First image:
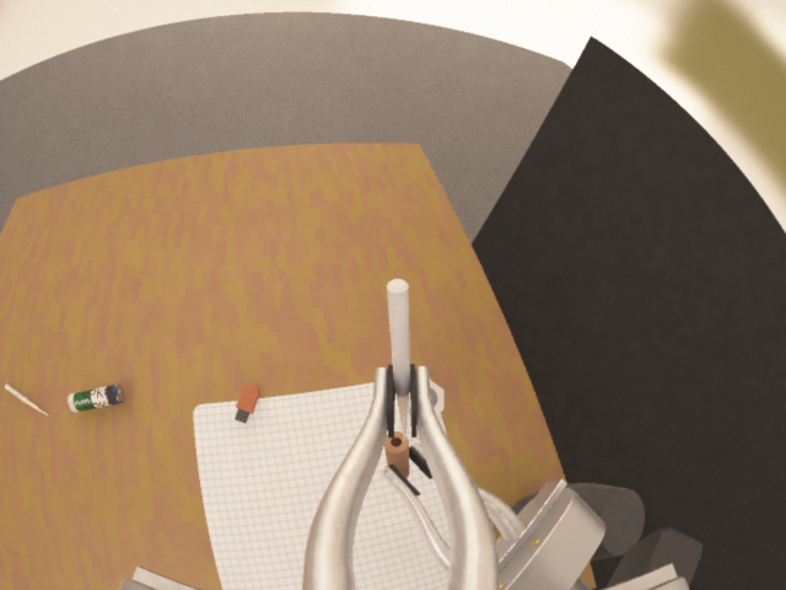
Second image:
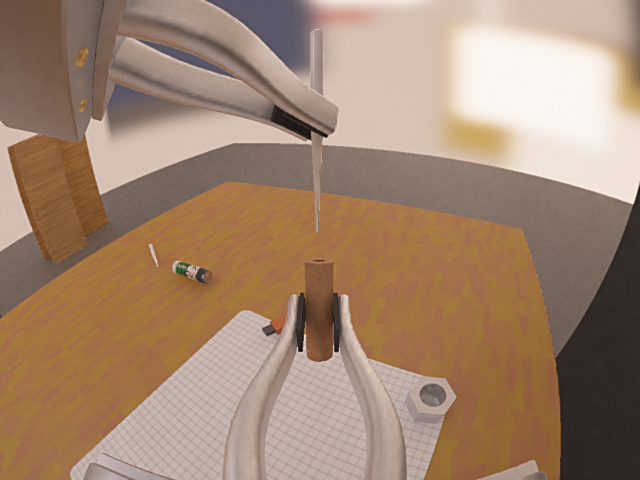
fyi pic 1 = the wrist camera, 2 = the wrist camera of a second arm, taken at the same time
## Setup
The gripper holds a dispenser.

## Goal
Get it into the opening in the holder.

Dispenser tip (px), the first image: (404, 439)
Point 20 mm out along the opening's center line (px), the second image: (318, 217)
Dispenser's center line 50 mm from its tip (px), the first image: (402, 383)
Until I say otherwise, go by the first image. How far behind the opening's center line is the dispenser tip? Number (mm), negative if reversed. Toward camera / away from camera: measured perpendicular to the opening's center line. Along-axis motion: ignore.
-5.6
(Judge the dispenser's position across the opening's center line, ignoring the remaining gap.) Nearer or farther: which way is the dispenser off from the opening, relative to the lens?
Nearer
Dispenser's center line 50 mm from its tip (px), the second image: (317, 120)
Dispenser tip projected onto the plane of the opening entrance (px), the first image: (405, 450)
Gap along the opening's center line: 13.7 mm
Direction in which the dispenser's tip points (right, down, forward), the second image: [0.01, 0.99, 0.11]
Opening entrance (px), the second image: (318, 260)
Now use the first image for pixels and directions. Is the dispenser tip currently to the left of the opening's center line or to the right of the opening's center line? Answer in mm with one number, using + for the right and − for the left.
4.4
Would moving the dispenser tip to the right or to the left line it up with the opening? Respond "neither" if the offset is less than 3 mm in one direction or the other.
Left
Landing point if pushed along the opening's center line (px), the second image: (317, 263)
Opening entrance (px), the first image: (396, 442)
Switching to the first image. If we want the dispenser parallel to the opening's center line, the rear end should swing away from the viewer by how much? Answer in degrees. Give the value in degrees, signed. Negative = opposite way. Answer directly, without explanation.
0
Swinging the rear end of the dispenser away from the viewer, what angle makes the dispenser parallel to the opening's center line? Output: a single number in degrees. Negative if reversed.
0
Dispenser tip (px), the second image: (317, 232)
